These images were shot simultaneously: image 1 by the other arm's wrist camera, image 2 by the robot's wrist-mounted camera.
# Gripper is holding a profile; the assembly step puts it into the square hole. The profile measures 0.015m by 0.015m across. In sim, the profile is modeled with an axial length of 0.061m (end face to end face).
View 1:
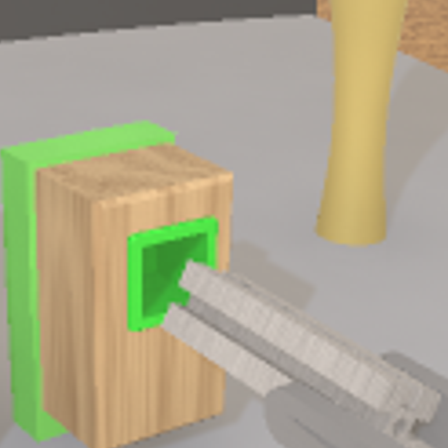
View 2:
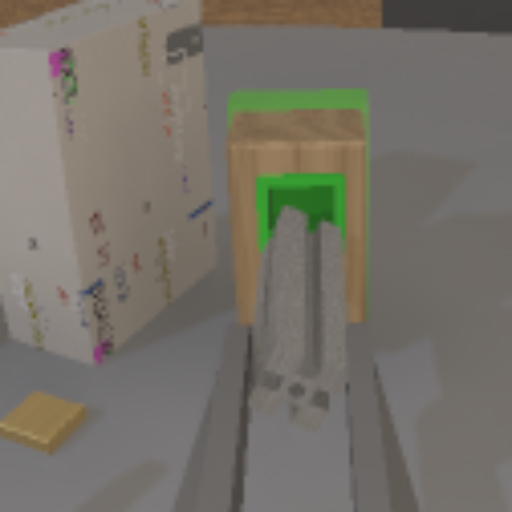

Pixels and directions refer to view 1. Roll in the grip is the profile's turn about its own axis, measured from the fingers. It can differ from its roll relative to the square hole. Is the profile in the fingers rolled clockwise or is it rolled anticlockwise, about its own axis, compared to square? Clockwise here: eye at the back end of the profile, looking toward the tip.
clockwise

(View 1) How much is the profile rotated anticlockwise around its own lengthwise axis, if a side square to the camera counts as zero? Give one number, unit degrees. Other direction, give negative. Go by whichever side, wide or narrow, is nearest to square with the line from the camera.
+13

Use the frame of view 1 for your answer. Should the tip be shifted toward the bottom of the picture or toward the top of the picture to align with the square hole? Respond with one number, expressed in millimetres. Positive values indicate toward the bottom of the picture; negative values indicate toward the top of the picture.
-2

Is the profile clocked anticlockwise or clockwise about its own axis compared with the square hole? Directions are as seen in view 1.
clockwise
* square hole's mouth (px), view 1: [174, 275]
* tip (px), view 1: [201, 300]
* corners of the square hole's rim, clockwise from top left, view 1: [141, 247], [207, 231], [205, 301], [141, 319]
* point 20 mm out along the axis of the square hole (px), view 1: [229, 308]
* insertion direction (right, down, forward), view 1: [-0.58, -0.49, 0.65]
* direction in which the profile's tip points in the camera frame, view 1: [-0.58, -0.49, 0.65]
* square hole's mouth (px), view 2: [301, 216]
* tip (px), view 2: [300, 241]
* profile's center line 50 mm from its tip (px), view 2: [297, 356]
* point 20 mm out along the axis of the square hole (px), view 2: [300, 253]
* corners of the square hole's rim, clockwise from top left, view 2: [267, 187], [334, 186], [334, 245], [269, 246]
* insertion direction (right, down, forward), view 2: [-0.06, -0.51, 0.86]
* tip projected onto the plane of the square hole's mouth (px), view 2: [301, 223]
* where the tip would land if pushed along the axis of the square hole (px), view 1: [174, 283]
